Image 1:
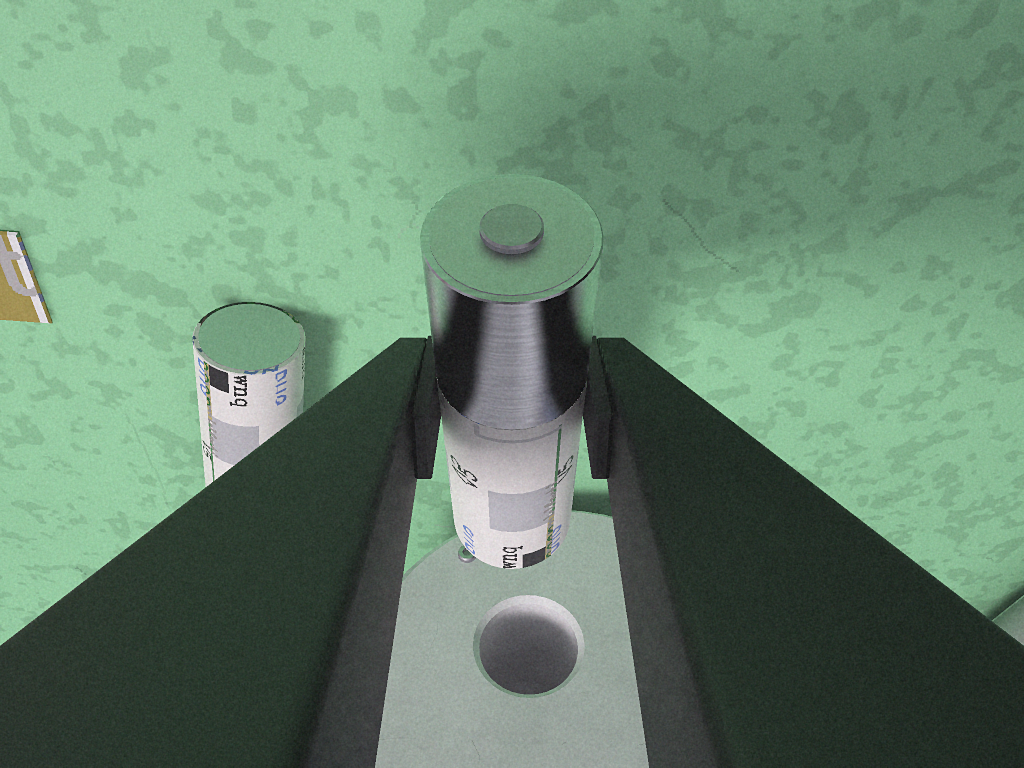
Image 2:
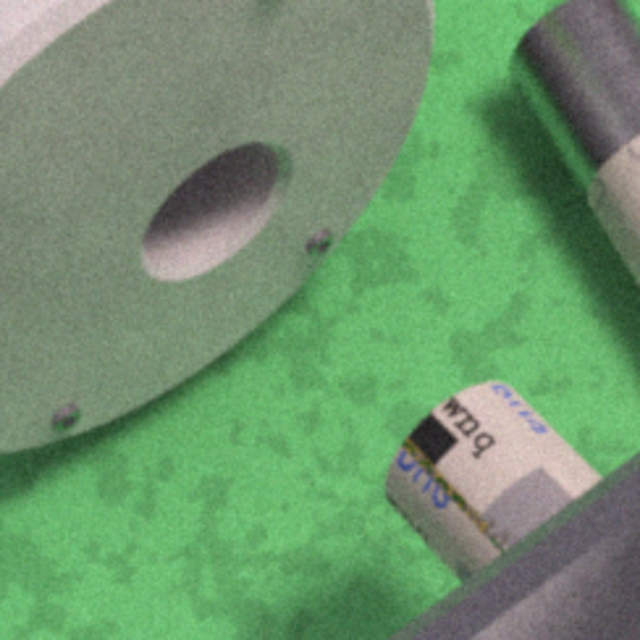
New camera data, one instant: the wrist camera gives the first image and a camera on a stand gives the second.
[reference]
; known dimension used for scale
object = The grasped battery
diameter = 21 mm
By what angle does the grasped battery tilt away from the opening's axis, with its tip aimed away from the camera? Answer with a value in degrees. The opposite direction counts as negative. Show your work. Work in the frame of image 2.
If it were straight, the grasped battery would be seen about 71° from end-on
It's seen about 62° from end-on
Its back end leans 71 - 62 = 9° closer to the camera, so its tip points farther from the camera
=> 9
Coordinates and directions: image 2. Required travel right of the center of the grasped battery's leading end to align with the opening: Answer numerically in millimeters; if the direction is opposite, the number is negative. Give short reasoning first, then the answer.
Tip at (450, 446), opening at (217, 212)
Gap along the axis ≈ 44.0 mm
Pushed straight in, it lands at (241, 203)
Its miss has a component of 23.7 px right
Scale that way ≈ 7.72 px/mm
Offset = 23.7 / 7.72 = 3.1 mm
=> -3.1
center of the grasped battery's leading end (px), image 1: (512, 515)
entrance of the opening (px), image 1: (528, 644)
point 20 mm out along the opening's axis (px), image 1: (530, 594)
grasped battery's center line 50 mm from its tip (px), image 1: (511, 342)
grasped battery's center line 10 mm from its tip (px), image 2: (500, 498)
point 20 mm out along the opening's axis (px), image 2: (310, 321)
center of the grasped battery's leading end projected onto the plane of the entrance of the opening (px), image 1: (512, 637)
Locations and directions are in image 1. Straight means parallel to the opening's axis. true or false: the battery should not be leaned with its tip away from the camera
true
